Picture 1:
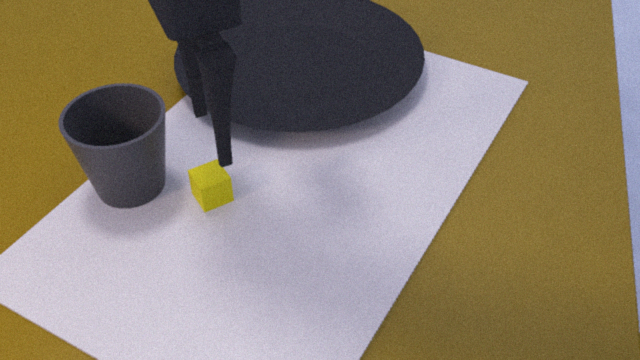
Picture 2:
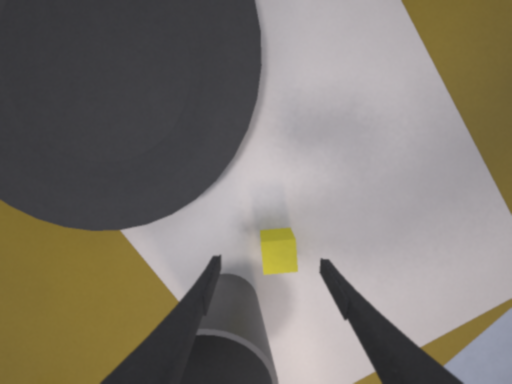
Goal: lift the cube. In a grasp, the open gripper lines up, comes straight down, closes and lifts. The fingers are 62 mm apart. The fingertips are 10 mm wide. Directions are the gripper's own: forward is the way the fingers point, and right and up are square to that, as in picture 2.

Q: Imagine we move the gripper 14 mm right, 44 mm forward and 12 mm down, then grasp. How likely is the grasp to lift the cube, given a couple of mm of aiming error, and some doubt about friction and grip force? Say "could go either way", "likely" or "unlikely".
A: likely
